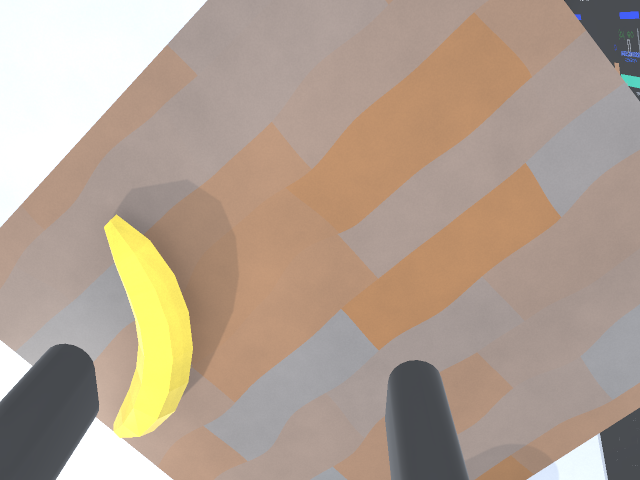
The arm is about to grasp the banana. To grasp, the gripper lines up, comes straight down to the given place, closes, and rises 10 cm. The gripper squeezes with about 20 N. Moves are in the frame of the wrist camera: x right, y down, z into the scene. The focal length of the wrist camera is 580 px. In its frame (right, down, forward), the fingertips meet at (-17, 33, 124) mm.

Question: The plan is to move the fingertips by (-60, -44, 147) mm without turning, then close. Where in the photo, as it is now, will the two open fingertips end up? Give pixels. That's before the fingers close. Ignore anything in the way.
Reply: (90, 212) and (222, 218)

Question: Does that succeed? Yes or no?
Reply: No

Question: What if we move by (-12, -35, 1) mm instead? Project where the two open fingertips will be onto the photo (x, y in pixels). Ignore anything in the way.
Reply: (44, 221) and (331, 232)

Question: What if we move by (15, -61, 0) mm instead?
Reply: (166, 102) and (457, 112)
